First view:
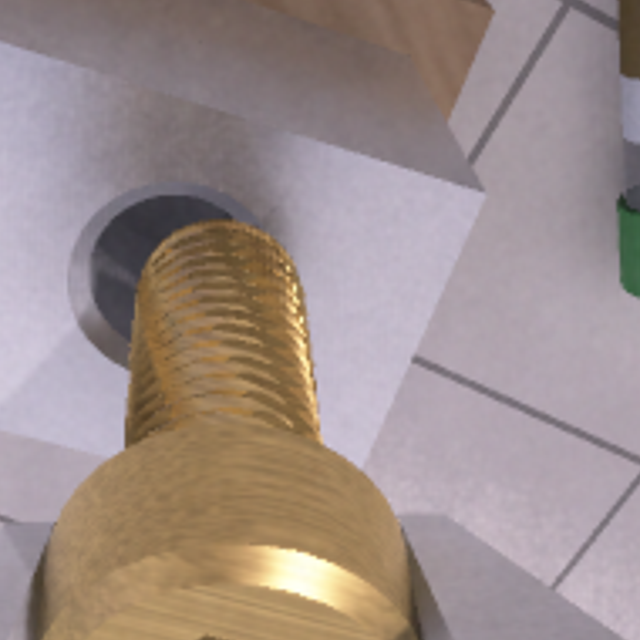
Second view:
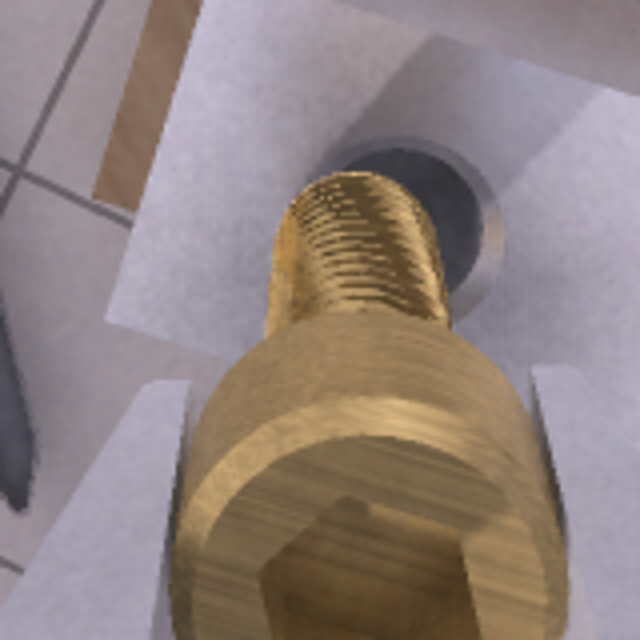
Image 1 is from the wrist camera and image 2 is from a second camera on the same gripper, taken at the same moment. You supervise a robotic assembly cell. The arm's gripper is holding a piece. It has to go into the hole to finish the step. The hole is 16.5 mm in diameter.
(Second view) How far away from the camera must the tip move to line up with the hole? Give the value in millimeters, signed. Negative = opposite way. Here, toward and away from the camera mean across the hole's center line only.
-0.2

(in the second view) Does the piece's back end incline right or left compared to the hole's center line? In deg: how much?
right, 2°

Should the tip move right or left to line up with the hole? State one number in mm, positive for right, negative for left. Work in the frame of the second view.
4.3

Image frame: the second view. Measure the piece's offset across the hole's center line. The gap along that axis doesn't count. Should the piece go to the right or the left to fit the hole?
It should go to the right.

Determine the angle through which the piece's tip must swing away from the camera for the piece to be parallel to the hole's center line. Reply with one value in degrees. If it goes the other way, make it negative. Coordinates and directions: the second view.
-1

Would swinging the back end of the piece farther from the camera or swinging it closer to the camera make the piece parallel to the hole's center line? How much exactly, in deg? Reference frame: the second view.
farther, 1°
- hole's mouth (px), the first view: (174,284)
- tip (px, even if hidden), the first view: (219,294)
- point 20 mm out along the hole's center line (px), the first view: (178,384)
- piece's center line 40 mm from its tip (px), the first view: (225,546)
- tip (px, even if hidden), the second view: (355,247)
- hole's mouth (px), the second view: (399,237)
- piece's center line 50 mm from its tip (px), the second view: (366,533)
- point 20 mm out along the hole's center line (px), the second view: (401,329)
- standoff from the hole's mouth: 2.4 mm
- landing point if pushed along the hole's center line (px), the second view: (355,238)
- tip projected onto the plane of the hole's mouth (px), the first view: (218,283)

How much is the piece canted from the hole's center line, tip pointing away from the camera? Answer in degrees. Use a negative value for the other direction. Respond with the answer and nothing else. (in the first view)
-1

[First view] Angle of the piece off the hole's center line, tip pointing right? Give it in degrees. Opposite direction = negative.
2

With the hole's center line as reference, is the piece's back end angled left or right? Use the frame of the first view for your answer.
left
